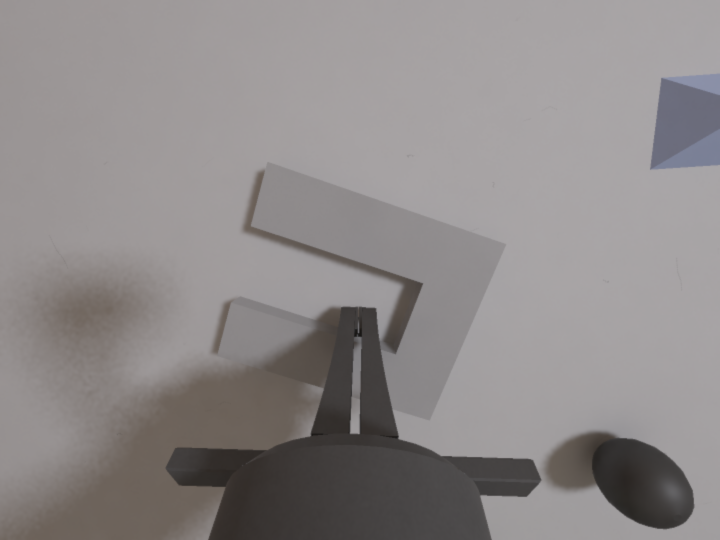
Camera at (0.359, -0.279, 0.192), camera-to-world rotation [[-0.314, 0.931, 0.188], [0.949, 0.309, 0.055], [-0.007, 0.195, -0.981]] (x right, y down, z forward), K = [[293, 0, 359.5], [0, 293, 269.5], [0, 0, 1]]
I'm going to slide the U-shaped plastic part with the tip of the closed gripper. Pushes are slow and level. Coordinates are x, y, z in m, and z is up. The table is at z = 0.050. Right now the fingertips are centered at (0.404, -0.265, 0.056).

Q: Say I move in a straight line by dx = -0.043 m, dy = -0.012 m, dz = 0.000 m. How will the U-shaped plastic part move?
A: It slides along with almost no turn.

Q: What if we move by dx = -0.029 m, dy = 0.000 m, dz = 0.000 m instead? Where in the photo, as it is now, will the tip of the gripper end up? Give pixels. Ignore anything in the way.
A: (378, 254)

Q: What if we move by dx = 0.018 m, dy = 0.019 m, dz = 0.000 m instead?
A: (384, 353)
